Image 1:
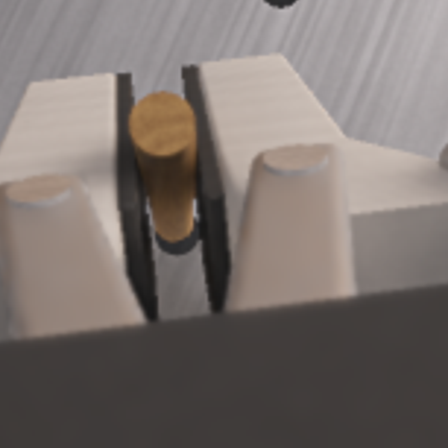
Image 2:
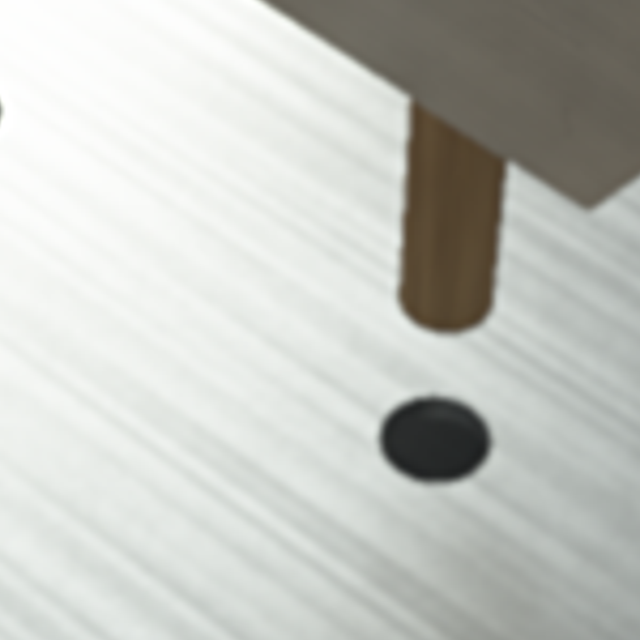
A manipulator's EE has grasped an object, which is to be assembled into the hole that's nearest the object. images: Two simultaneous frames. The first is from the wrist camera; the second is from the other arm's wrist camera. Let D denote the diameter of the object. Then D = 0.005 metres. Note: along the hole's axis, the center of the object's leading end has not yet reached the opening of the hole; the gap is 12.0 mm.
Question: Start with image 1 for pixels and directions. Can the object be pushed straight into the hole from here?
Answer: Yes. It's lined up and straight, so push it straight in.
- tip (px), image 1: [173, 221]
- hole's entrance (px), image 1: [177, 232]
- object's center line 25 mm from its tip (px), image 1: [169, 189]
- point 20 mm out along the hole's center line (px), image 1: [175, 211]
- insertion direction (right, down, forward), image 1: [-0.03, 0.25, 0.97]
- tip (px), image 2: [445, 298]
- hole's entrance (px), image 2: [435, 439]
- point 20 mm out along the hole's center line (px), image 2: [455, 185]
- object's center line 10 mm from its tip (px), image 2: [456, 161]
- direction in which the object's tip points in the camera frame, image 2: [0.00, 0.64, 0.76]
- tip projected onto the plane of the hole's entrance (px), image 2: [434, 443]
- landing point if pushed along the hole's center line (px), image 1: [174, 232]

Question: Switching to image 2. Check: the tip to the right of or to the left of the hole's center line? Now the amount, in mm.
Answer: 0.0 mm
